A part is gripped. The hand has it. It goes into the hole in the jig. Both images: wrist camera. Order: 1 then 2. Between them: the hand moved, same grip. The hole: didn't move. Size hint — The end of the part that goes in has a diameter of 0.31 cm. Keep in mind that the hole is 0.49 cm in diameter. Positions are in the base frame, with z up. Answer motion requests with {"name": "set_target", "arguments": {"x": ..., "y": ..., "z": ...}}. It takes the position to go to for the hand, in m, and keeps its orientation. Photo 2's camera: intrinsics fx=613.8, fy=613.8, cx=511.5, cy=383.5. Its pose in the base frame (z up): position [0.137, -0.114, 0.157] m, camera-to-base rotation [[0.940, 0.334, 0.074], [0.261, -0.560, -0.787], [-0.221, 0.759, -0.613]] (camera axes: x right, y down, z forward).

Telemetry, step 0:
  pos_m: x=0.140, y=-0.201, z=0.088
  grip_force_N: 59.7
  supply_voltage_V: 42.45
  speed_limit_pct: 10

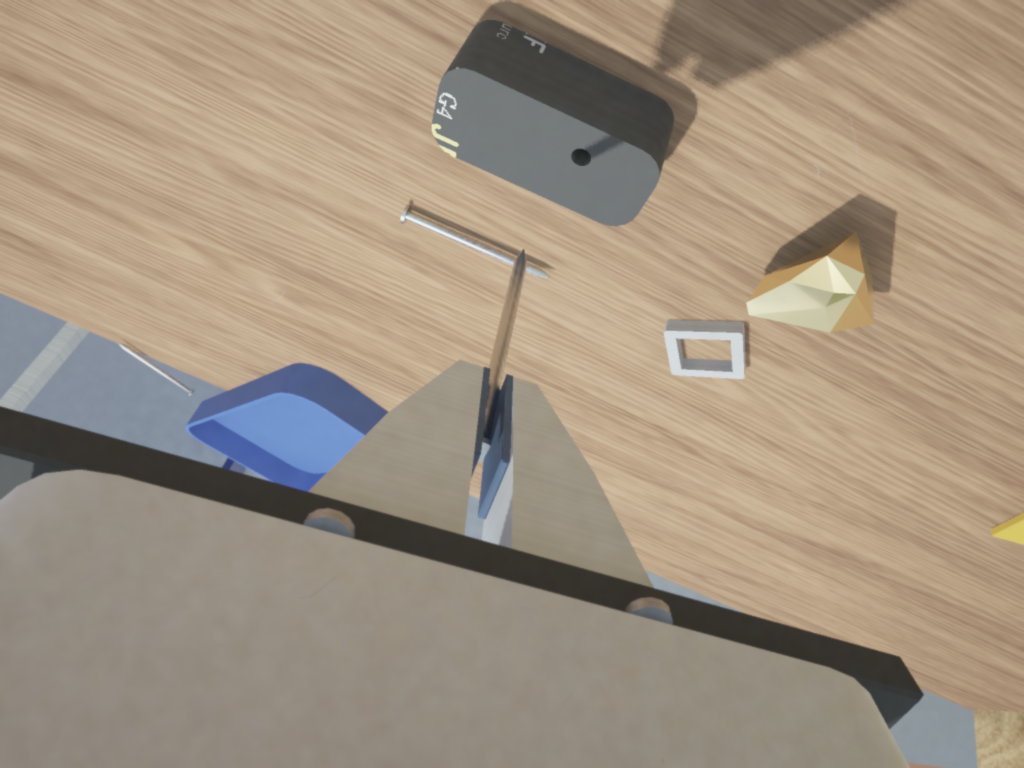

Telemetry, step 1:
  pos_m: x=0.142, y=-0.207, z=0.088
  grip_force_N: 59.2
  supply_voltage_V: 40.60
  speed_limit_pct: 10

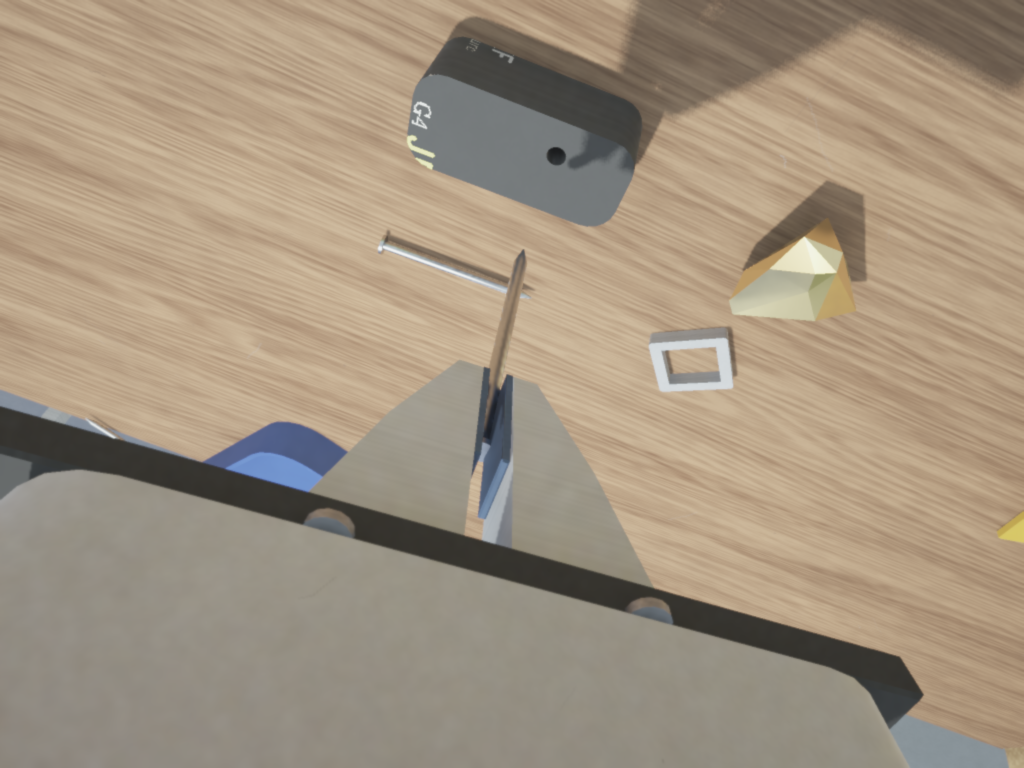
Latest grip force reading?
59.2 N
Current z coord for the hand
0.088
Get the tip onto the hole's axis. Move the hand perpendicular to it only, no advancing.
{"name": "set_target", "arguments": {"x": 0.142, "y": -0.199, "z": 0.088}}
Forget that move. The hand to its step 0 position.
{"name": "set_target", "arguments": {"x": 0.140, "y": -0.201, "z": 0.088}}
